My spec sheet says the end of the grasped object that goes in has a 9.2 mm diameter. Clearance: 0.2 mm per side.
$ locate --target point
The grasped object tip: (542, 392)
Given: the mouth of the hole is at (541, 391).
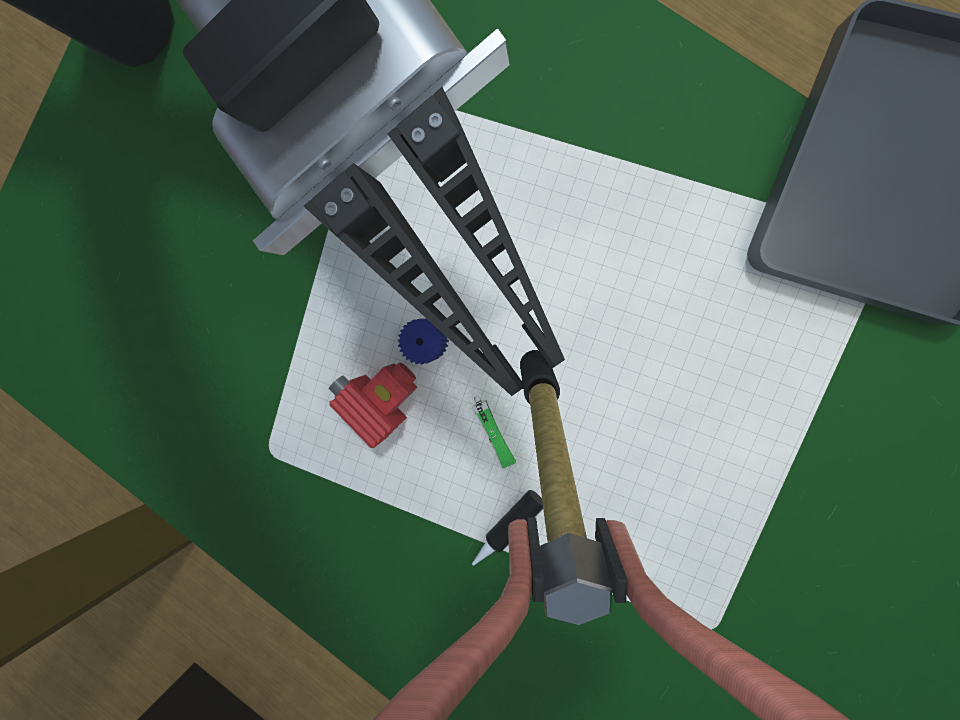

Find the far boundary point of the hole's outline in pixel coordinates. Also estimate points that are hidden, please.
(545, 403)
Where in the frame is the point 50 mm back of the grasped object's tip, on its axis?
(561, 507)
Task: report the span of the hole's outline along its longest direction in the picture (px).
26 px
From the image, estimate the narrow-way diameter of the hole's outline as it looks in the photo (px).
25 px
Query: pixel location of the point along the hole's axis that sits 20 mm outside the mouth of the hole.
(547, 412)
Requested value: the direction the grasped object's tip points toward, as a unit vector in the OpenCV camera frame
[0.02, -0.50, 0.87]
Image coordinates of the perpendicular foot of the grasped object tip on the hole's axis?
(544, 399)
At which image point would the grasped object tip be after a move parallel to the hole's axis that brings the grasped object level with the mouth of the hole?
(540, 385)
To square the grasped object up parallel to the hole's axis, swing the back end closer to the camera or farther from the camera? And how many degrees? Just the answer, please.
closer, 14.9°
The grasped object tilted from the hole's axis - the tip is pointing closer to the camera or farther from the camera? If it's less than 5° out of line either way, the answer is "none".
closer
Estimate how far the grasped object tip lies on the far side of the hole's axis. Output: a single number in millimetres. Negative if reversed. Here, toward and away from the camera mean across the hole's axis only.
-2.6
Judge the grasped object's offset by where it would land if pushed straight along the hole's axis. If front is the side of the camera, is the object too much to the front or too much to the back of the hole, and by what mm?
Too much to the front, 2.6 mm.
